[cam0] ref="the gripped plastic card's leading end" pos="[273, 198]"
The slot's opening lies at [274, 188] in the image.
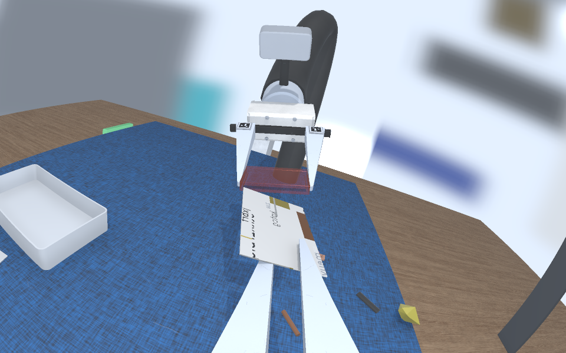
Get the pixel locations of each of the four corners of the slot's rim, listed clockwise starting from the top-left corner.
[242, 185], [306, 189], [306, 191], [242, 188]

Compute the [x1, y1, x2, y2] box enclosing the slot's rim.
[242, 185, 306, 191]

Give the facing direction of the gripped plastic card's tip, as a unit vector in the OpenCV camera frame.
[-0.11, -0.38, 0.92]

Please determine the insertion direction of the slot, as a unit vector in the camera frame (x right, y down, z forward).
[0.02, -0.37, 0.93]

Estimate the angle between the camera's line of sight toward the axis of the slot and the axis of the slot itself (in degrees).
25

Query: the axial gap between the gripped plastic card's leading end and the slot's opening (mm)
13

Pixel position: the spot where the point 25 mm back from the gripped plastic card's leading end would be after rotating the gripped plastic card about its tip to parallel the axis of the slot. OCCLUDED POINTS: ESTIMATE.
[272, 213]

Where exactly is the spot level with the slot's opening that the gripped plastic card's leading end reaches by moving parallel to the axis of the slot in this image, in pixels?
[274, 191]

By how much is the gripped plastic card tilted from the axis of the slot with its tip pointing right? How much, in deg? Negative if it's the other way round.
-7

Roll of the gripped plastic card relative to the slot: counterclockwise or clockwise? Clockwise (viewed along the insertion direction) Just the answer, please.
Clockwise

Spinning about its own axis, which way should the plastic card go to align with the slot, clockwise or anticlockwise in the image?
It should go anticlockwise.

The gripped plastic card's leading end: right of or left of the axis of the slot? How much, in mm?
0 mm

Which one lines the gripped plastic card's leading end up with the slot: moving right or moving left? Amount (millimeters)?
0 mm

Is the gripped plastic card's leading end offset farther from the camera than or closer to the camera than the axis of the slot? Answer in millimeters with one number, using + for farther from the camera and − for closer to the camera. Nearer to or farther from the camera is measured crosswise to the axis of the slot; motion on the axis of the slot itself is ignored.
3

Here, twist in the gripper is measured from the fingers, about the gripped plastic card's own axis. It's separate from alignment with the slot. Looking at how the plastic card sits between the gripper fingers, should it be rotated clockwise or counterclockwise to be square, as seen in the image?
Counterclockwise

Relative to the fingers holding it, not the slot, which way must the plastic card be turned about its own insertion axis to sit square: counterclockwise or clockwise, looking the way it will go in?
Counterclockwise

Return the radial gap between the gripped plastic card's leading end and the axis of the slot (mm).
3

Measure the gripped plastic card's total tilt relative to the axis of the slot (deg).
7
